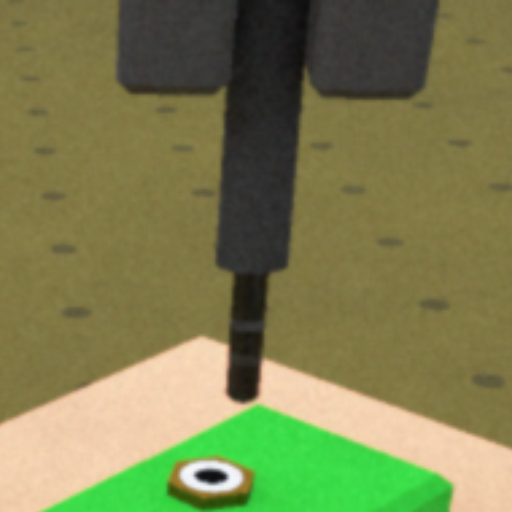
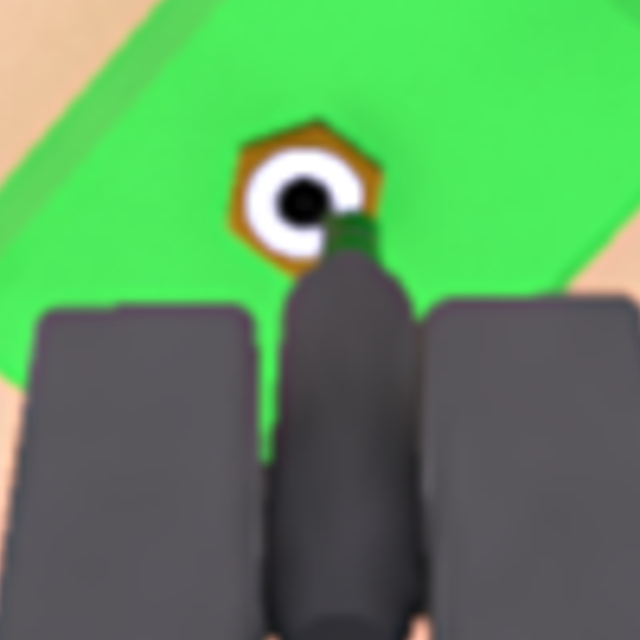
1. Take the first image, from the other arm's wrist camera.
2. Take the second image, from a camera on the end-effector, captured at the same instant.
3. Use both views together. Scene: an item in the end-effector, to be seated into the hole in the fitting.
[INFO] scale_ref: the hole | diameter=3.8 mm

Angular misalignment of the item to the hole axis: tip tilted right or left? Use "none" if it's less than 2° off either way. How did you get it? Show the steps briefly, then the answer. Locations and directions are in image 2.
Tip at [350, 233]
30 mm back along its center line: [345, 443]
If it were straight, that would be at [353, 493]
The difference has a component of 8.0 px left
At about 21.64 px/mm, that's 8.0 / 21.64 = 0.4 mm
Its back end leans asin(0.4 / 30) = 1° that way, so its tip points right
Answer: none
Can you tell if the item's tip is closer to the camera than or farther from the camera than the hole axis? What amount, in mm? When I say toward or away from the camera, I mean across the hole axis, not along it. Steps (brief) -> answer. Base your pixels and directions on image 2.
Image 2: tip at [350, 233], hole at [304, 203]
Image 1: tip at [242, 399], hole at [211, 476]
Let g be the gap along the axis, d the offset away from image 2's camera, and s the offset to the right in image 2
s ≈ 2.6 mm
In image 2 it looks 1.6 mm out along the axis: 0.39 g + 0.92 d - 0.02 s = 1.6
In image 1 it looks 8.0 mm out along the axis: 0.88 g - 0.47 d + 0.02 s = 8.0
Solving: g = 8.1 mm, d = -1.7 mm
Answer: 1.7 mm closer
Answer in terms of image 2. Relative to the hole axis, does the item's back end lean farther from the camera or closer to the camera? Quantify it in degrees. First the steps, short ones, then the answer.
Tip at [350, 233]
30 mm back along its center line: [345, 443]
If it were straight, that would be at [353, 493]
The difference has a component of 48.5 px closer to the camera
At about 19.15 px/mm, that's 48.5 / 19.15 = 2.5 mm
Its back end leans asin(2.5 / 30) = 5° that way, so its tip points farther from the camera
Answer: 5° closer
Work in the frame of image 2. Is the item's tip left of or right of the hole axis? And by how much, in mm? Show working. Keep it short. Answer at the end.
Tip at [350, 233], hole at [304, 203]
Gap along the axis ≈ 8.1 mm
Pushed straight in, it lands at [349, 176]
Its miss has a component of 44.7 px right
Scale that way ≈ 17.35 px/mm
Offset = 44.7 / 17.35 = 2.6 mm
Answer: 2.6 mm right
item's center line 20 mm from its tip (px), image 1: [256, 202]
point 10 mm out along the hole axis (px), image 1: [218, 388]
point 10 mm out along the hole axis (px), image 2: [303, 275]
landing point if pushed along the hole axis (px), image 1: [235, 469]
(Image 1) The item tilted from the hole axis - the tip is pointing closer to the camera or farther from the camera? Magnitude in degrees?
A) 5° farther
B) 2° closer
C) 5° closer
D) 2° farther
C
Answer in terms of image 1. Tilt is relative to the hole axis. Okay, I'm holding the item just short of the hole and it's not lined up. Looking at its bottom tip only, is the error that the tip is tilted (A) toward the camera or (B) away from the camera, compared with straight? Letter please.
A
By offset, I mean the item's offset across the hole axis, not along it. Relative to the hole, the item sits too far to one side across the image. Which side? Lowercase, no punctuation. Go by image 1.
right
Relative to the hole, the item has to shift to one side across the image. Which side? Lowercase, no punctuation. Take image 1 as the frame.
left
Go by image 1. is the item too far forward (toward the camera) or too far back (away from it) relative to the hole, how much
too far back, 1.8 mm
